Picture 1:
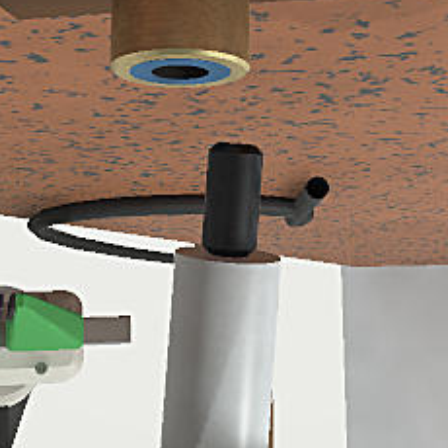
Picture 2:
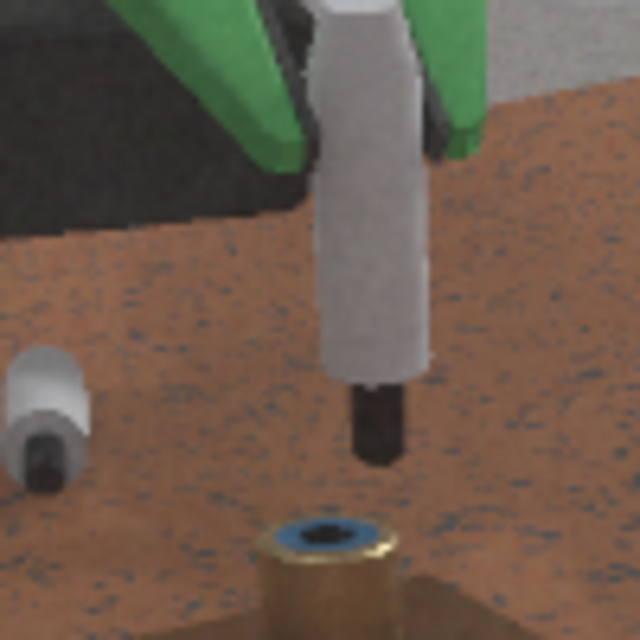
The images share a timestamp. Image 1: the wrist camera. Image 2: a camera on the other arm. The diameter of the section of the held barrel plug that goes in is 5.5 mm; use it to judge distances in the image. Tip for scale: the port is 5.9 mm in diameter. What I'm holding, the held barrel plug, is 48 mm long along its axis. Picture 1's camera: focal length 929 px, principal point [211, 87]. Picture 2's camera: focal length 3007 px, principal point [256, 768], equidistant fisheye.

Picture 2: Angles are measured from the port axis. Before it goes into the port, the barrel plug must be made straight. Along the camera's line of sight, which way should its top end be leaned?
Away from the camera
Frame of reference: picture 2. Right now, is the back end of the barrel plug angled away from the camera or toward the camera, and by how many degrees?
Toward the camera, 13 degrees
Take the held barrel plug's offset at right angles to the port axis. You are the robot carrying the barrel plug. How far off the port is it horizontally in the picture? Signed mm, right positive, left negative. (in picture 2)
+5.4 mm
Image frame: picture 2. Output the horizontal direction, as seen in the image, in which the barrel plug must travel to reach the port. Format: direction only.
left
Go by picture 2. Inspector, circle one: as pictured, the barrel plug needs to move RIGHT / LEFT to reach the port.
Left
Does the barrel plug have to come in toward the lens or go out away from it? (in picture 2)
in
